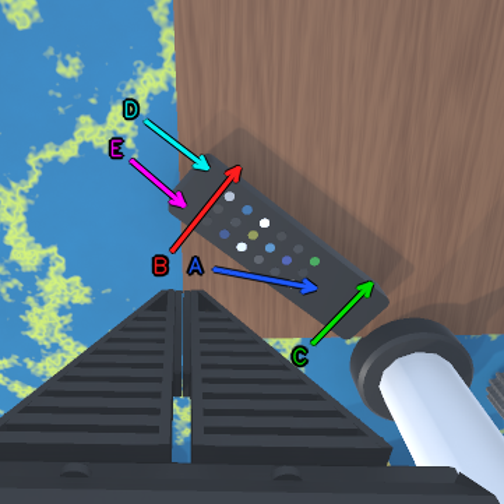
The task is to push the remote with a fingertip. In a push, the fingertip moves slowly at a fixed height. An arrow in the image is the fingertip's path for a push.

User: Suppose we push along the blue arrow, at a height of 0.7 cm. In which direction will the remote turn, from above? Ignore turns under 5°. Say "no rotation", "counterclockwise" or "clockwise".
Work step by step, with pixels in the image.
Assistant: The push goes from (214, 269) to (314, 288).
In the image, it goes mostly right.
The center of mass is at (279, 250).
The push's line passes below the center of mass.
Pushing right, below the center of mass, turns it counterclockwise.
Answer: counterclockwise
